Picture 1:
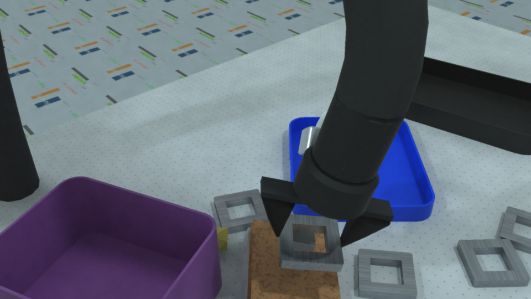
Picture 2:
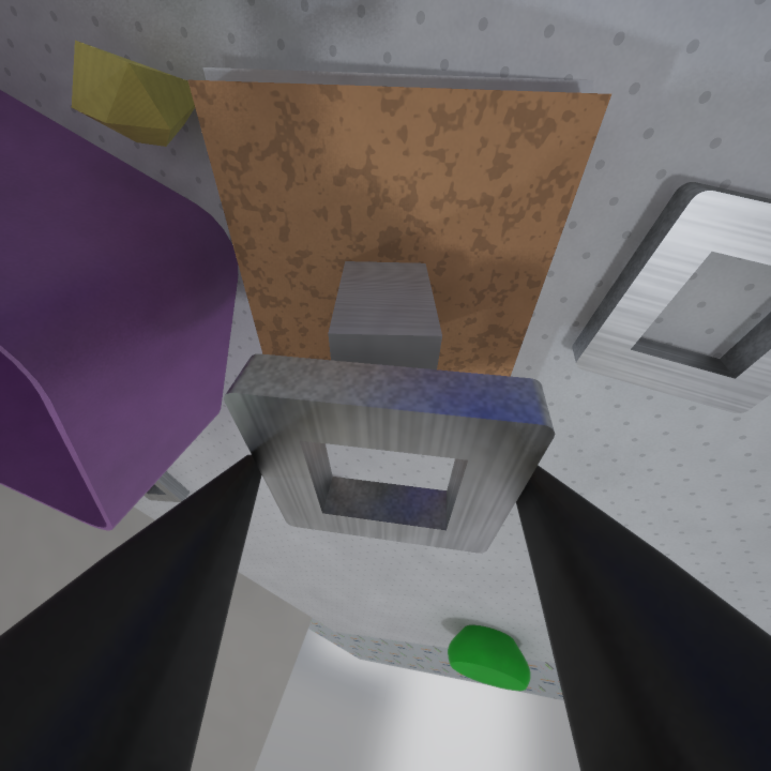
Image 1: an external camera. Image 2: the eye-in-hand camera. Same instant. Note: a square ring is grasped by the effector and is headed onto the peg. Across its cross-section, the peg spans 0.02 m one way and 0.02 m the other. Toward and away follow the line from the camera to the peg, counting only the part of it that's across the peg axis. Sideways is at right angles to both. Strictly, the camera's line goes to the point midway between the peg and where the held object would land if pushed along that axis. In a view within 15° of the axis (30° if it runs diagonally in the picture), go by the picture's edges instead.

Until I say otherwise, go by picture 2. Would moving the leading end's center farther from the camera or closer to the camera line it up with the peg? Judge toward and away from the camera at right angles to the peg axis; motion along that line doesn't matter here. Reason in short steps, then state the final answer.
Picture 2: leading end at [388, 450], peg at [384, 378]
Picture 1: leading end at [308, 245], peg at [303, 235]
Let g be the gap along the axis, d the offset away from picture 2's camera, and s the offset to the right in picture 2
s ≈ 0.9 mm
In picture 2 it looks 15.7 mm out along the axis: 0.65 g + 0.76 d - 0.01 s = 15.7
In picture 1 it looks -6.4 mm out along the axis: 0.75 g - 0.62 d + 0.24 s = -6.4
Solving: g = 4.8 mm, d = 16.5 mm
Answer: closer

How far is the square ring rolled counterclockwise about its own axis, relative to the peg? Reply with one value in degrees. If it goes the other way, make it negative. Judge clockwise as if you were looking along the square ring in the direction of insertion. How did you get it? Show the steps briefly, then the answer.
Across its leading end, its midline runs from [279, 437] to [506, 464]
Matched to the peg, that would run from [278, 436] to [505, 465]
So it's rolled about 1° counterclockwise
Answer: 1

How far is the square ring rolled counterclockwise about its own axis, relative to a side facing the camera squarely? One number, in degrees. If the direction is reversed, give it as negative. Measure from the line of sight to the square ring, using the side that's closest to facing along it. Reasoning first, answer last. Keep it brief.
Across its leading end, its midline runs from [279, 437] to [506, 464]
Square to the camera, that would run from [277, 432] to [503, 469]
So it's rolled about 5° counterclockwise
Answer: 5

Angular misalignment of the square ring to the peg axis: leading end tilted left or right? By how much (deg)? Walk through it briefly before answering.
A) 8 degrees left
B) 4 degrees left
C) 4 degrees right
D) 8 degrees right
Leading end at [388, 450]
10 mm back along its center line: [382, 493]
If it were straight, that would be at [389, 492]
The difference has a component of 7.1 px left
At about 5.11 px/mm, that's 7.1 / 5.11 = 1.4 mm
Its rear end leans asin(1.4 / 10) = 8° that way, so its leading end points right
Answer: D

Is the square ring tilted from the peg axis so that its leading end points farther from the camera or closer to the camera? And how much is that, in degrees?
closer, 3 degrees

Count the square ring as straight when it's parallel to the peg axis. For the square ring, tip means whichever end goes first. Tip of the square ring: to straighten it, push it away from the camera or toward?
Away

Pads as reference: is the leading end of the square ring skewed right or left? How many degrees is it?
right, 8 degrees
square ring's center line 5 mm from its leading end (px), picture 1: [309, 241]
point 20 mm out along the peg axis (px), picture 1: [311, 218]
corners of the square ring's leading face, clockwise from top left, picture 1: [277, 221], [334, 225], [341, 272], [279, 268]
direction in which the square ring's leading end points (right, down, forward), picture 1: [-0.13, 0.77, 0.63]
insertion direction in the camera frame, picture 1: [-0.26, 0.78, 0.57]
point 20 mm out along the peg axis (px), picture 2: [383, 464]
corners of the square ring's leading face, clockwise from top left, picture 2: [246, 351], [546, 378], [482, 515], [299, 491]
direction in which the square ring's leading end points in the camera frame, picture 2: [0.14, -0.70, 0.70]
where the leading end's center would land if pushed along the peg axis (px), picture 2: [388, 433]
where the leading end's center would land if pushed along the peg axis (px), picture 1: [306, 249]
